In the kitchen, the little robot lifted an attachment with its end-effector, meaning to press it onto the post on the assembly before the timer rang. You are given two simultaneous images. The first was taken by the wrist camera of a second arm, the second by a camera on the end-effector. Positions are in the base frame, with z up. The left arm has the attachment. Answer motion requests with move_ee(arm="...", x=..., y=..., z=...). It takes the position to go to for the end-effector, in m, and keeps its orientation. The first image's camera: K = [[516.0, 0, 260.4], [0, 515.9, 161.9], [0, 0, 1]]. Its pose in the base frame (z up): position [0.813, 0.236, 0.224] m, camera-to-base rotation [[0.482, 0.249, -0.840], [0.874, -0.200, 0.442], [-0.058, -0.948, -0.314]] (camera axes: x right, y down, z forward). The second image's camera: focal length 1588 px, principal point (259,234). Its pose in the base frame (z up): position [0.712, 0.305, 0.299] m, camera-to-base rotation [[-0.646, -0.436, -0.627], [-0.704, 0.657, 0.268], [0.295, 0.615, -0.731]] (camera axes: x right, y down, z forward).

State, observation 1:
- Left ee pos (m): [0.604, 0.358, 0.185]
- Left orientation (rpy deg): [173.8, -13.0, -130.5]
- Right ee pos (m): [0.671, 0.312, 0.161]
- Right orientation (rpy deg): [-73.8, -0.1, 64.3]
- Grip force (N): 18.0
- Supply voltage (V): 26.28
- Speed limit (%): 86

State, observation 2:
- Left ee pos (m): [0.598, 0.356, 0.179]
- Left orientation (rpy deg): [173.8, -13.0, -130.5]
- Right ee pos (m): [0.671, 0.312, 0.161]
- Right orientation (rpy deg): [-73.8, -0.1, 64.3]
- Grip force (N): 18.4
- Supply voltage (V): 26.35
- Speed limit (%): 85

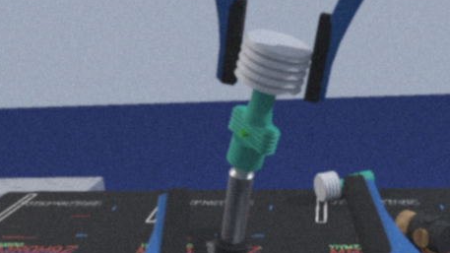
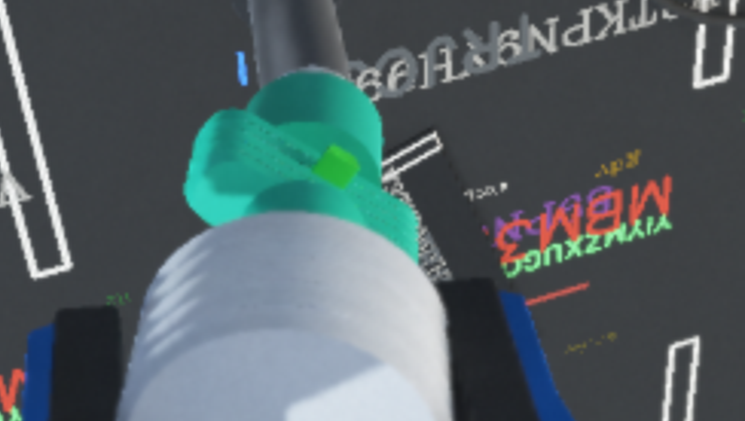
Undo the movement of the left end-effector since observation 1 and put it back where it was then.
move_ee(arm="left", x=0.604, y=0.358, z=0.185)
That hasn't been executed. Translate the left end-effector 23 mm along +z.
move_ee(arm="left", x=0.598, y=0.356, z=0.202)
